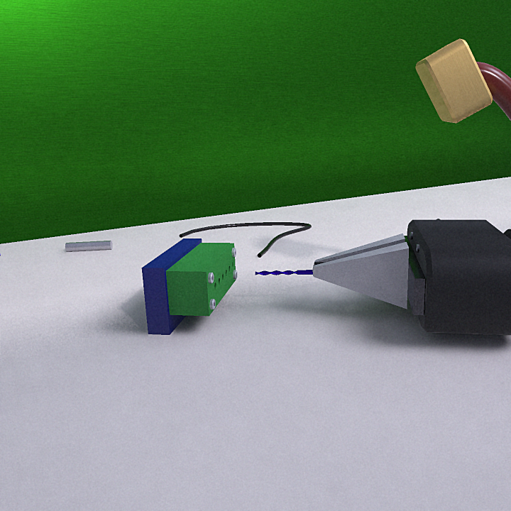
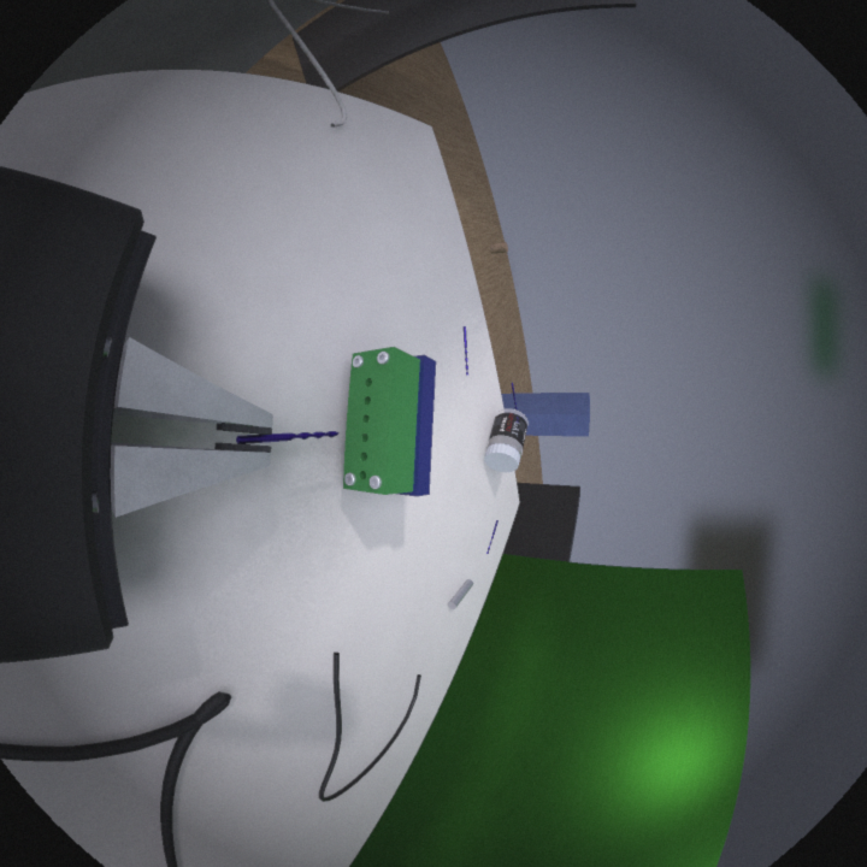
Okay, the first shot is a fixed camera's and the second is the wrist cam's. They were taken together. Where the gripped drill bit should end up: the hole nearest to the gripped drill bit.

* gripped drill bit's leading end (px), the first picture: (255, 273)
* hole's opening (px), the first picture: (226, 272)
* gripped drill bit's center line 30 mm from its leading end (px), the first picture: (300, 272)
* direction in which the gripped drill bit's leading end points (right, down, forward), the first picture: [-1.00, 0.02, 0.07]
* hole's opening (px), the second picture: (364, 437)
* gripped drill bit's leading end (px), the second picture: (336, 434)
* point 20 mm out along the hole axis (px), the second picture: (335, 434)
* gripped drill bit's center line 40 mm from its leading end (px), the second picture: (260, 438)
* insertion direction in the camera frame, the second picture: [0.47, 0.06, 0.88]
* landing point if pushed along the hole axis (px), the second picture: (364, 437)
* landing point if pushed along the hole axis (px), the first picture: (226, 272)
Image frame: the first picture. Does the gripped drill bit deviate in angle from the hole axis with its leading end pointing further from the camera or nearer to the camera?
nearer
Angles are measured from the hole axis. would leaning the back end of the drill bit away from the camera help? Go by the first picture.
no
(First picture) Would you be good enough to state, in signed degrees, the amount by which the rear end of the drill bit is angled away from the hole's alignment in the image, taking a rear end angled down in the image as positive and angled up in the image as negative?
-2°
